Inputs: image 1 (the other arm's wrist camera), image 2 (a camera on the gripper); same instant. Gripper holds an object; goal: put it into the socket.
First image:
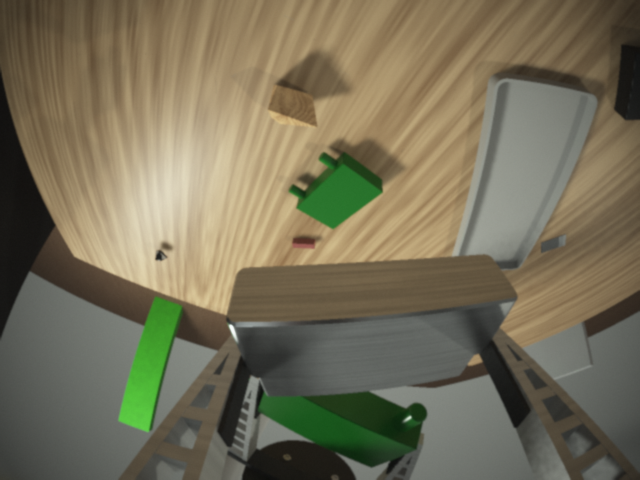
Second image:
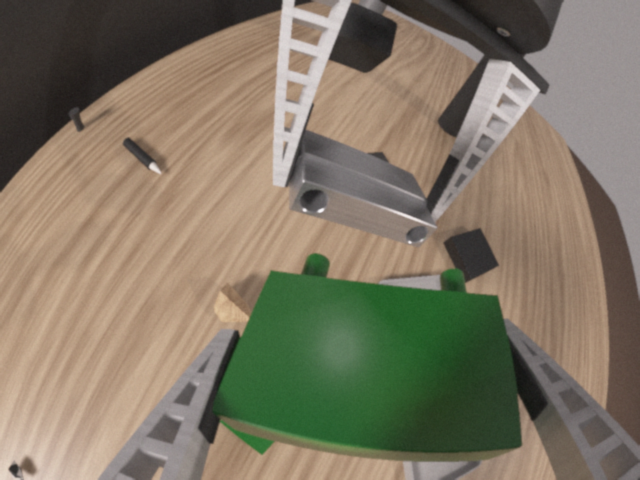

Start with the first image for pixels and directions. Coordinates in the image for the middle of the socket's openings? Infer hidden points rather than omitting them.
(365, 371)
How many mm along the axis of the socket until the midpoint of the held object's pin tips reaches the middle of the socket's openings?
19 mm
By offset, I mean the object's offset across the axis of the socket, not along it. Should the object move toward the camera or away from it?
toward
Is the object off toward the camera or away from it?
away
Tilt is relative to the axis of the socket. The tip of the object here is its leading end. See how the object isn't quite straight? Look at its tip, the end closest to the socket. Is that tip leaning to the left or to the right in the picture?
Right
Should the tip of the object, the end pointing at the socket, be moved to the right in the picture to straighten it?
No
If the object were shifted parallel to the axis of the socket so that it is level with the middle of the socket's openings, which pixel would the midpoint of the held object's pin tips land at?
(374, 362)
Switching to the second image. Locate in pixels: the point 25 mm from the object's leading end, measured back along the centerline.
(380, 335)
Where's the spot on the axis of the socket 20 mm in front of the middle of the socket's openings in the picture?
(384, 263)
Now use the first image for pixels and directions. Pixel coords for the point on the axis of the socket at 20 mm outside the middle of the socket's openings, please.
(359, 397)
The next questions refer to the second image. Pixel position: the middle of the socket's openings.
(371, 219)
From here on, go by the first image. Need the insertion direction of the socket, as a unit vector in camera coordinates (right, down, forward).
[0.00, -0.80, -0.61]
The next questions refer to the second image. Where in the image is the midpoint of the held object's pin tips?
(385, 268)
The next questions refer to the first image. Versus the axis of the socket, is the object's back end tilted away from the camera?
No
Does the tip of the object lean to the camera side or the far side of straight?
It leans to the far side, by 6°.
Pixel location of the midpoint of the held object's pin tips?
(367, 387)
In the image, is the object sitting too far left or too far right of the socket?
Right
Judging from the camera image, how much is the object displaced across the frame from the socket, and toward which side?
2 mm toward the right
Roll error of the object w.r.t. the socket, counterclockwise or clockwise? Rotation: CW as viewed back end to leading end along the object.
Counterclockwise
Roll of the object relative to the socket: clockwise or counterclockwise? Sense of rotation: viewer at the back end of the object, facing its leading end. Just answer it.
Counterclockwise
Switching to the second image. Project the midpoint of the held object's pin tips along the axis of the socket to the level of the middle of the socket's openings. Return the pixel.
(373, 227)
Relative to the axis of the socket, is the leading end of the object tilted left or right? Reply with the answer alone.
Right
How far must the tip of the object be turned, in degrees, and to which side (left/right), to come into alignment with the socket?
13 degrees, left
